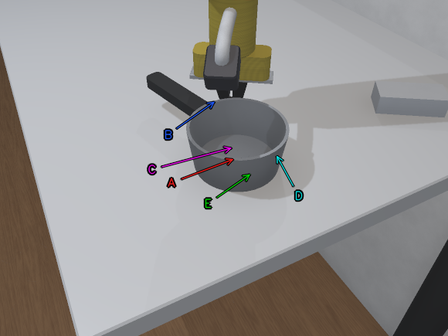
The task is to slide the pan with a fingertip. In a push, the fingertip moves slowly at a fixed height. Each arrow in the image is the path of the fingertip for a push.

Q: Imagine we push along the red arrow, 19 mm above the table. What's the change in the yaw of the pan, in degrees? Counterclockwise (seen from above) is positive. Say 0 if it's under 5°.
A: 31
